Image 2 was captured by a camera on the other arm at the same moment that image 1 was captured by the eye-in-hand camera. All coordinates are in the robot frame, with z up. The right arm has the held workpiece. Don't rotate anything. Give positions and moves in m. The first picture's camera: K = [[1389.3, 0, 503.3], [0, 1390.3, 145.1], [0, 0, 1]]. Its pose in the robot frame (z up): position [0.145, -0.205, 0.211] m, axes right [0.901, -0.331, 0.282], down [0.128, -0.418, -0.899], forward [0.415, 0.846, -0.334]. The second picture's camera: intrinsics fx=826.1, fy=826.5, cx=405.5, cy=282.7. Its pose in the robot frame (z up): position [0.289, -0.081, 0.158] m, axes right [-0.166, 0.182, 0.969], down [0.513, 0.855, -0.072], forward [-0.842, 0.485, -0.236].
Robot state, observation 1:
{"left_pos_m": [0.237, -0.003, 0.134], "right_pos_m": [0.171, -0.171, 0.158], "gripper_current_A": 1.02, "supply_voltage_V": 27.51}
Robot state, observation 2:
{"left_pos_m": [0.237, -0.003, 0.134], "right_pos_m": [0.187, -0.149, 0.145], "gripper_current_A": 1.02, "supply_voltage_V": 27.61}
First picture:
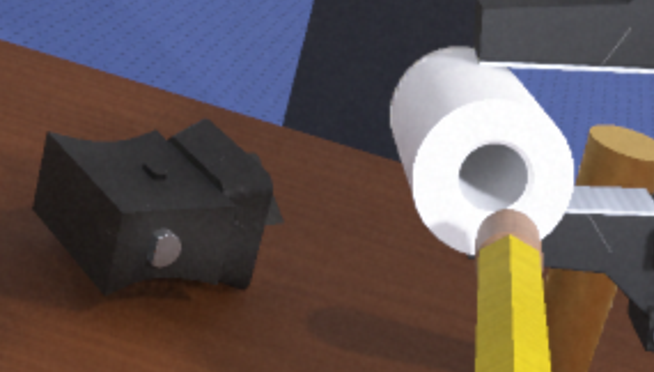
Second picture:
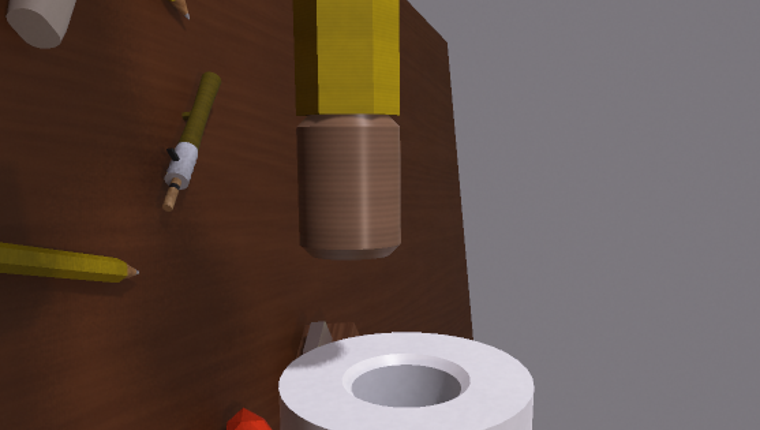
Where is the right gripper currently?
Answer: [0.187, -0.149, 0.145]
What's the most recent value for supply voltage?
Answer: 27.61 V
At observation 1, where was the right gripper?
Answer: [0.171, -0.171, 0.158]
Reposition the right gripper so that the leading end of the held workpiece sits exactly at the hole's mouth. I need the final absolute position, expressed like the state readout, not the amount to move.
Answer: [0.189, -0.136, 0.148]
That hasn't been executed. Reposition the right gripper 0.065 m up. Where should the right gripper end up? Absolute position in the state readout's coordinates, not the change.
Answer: [0.187, -0.149, 0.210]
